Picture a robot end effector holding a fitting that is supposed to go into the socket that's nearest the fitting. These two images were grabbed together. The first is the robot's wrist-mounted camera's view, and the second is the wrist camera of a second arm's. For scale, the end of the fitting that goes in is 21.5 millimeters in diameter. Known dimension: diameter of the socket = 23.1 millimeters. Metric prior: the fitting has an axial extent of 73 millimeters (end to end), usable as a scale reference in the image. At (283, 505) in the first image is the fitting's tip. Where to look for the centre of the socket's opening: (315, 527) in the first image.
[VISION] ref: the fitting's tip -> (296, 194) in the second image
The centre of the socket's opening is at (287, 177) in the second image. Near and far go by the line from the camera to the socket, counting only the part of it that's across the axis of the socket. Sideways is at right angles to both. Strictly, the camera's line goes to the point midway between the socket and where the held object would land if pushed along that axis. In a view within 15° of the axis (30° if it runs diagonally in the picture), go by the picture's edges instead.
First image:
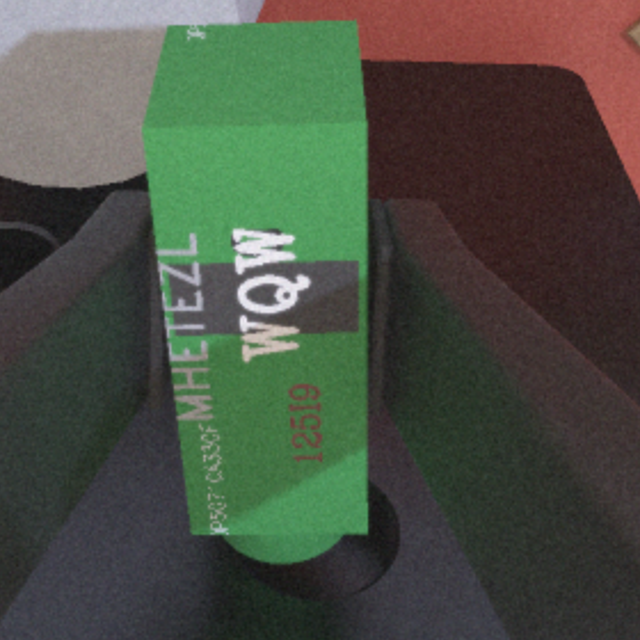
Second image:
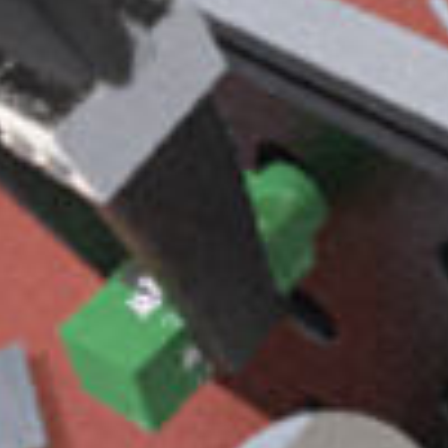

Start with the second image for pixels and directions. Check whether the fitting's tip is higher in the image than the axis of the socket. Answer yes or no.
no
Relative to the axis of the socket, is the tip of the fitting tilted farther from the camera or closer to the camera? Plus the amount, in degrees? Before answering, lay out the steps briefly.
If it were straight, the fitting would be seen about 61° from end-on
It's seen about 59° from end-on
Its rear end leans 61 - 59 = 2° closer to the camera, so its tip points farther from the camera
Answer: farther, 2 degrees
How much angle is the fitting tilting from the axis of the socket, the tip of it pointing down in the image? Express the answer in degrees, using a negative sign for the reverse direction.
-3
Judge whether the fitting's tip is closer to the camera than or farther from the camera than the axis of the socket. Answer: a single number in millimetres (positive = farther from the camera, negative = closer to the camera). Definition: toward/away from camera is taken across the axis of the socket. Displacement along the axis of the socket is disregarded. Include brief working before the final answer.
The second image: tip at (296, 194), socket at (287, 177)
The first image: tip at (283, 505), socket at (315, 527)
Let g be the gap along the axis, d the offset away from the second image's camera, and s the offset downward in the second image
s ≈ 5.1 mm
In the second image it looks 1.2 mm out along the axis: 0.88 g + 0.48 d = 1.2
In the first image it looks -4.9 mm across the axis (right is positive): 0.55 d - 0.84 s = -4.9
Solving: g = 2.0 mm, d = -1.1 mm
Answer: -1.1
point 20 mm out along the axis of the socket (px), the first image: (320, 428)
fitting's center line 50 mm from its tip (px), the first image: (267, 230)
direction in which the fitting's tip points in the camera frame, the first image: [0.04, 0.86, 0.51]
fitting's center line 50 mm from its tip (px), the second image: (172, 318)
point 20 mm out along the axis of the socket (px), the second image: (237, 220)
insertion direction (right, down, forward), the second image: [0.58, -0.58, 0.57]
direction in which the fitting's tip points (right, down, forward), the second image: [0.53, -0.61, 0.60]
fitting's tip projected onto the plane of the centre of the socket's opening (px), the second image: (301, 189)
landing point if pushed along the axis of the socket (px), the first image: (283, 514)
